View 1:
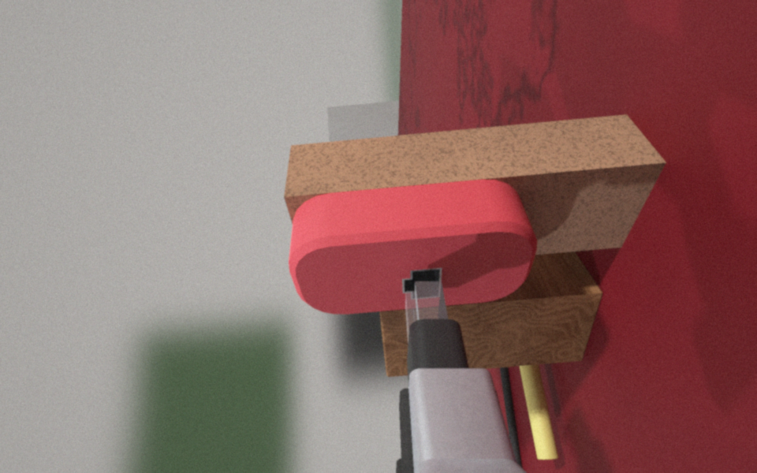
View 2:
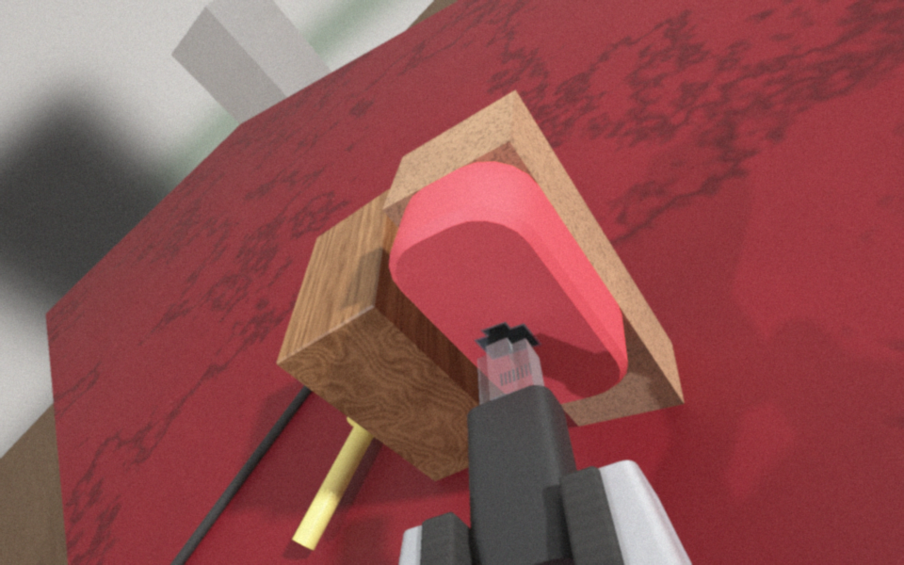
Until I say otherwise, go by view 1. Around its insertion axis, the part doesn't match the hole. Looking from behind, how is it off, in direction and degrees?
Clockwise by 4.3°

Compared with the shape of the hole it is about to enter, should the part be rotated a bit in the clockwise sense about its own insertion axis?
No

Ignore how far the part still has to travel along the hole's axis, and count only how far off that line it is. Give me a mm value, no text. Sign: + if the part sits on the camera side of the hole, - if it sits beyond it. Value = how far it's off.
1

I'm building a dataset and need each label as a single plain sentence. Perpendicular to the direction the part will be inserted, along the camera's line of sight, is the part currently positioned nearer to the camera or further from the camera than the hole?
It is positioned nearer to the camera.

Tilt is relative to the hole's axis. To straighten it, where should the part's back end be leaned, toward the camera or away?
It should be leaned away from the camera.

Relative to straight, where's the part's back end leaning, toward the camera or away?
It's leaning toward the camera.
